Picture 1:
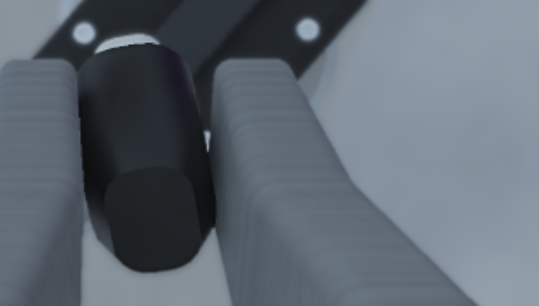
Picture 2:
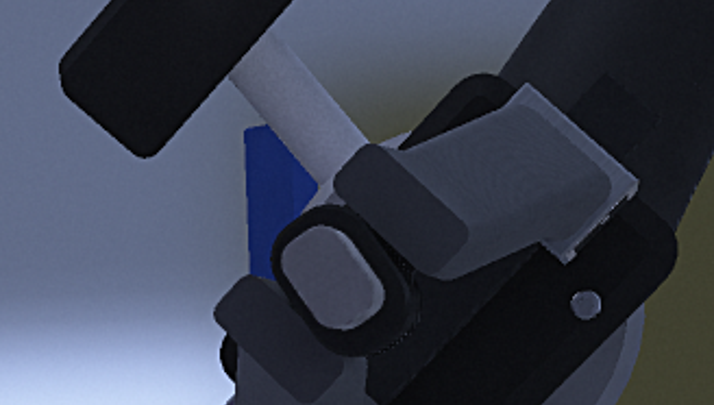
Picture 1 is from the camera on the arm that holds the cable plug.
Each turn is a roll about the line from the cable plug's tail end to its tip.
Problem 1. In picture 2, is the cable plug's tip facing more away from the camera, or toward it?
Toward
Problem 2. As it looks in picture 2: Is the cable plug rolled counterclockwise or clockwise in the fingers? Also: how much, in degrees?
11° clockwise
